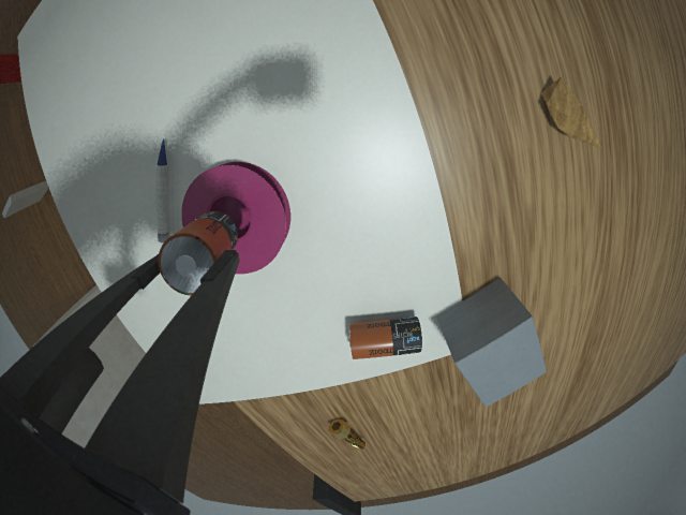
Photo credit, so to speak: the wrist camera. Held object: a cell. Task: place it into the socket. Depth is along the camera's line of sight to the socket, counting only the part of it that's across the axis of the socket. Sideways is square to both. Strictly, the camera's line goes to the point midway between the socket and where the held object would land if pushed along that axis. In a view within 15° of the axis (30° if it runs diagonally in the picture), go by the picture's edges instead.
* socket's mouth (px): (228, 218)
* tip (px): (215, 234)
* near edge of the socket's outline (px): (244, 205)
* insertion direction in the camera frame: [0.00, -0.44, 0.90]
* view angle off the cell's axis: 20°
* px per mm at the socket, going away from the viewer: 1.2
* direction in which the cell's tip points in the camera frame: [-0.20, -0.33, 0.92]
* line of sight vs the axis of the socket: 30°
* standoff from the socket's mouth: 15.0 mm
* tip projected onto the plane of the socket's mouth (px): (223, 227)
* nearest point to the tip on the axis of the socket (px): (220, 226)
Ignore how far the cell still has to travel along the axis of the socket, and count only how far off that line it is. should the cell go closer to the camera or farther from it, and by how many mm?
closer to the camera, 7.8 mm
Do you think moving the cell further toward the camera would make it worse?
No
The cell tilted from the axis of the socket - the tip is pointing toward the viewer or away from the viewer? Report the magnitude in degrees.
away, 13°
